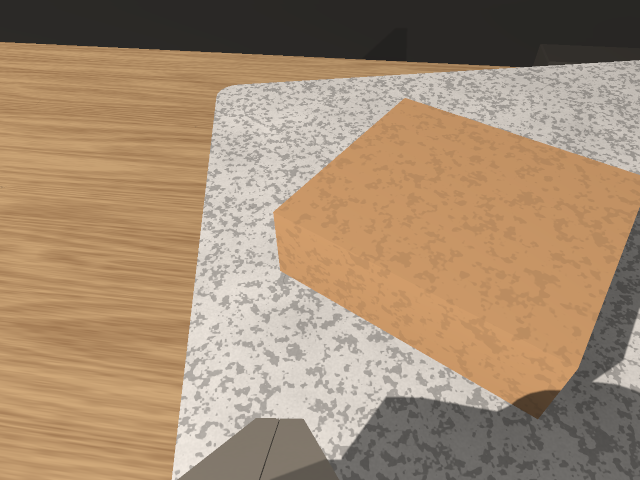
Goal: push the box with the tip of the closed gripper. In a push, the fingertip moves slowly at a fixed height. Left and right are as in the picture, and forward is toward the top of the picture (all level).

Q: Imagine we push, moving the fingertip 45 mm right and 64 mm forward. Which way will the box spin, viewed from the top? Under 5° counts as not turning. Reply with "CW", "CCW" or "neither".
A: neither
